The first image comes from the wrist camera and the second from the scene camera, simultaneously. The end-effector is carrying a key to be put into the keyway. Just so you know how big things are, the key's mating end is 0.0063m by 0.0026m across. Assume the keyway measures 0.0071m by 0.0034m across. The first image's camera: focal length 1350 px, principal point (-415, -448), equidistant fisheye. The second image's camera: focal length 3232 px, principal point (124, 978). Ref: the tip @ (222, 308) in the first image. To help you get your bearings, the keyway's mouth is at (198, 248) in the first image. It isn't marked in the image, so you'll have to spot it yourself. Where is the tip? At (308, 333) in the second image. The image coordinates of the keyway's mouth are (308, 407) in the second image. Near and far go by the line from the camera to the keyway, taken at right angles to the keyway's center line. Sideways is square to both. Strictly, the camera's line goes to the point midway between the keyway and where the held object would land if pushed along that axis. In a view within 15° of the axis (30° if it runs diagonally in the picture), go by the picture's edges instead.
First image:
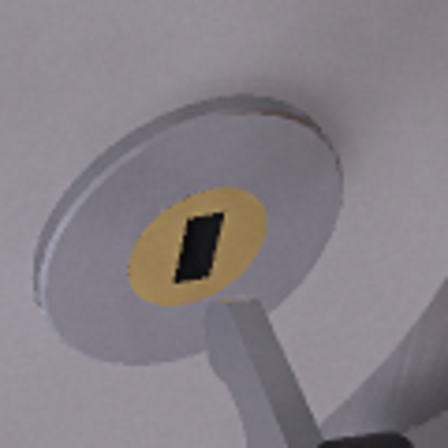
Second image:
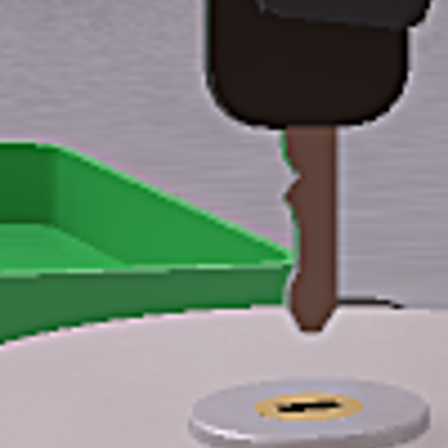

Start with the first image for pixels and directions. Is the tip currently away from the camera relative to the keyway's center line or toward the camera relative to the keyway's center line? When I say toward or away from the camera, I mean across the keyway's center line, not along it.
toward

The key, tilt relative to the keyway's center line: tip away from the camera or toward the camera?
away

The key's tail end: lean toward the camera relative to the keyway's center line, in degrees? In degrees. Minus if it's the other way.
6

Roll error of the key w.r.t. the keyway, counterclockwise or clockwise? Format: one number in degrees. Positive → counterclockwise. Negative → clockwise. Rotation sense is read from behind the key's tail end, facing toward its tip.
-2

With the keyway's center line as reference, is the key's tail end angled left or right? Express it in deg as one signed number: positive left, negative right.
5

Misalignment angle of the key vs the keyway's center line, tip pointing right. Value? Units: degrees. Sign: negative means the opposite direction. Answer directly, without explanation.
5
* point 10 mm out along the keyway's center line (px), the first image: (245, 326)
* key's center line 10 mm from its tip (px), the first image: (258, 393)
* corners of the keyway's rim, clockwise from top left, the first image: (187, 218), (225, 211), (209, 276), (172, 284)
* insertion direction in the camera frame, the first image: [0.00, -0.18, 0.98]
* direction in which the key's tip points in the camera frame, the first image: [0.12, -0.14, 0.98]
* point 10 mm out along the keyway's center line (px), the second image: (307, 318)
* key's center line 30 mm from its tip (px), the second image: (306, 52)
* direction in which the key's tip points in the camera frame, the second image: [0.02, 0.95, 0.30]
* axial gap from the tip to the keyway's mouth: 8.0 mm
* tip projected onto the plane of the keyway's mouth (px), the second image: (309, 403)
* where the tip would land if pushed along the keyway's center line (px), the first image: (185, 246)
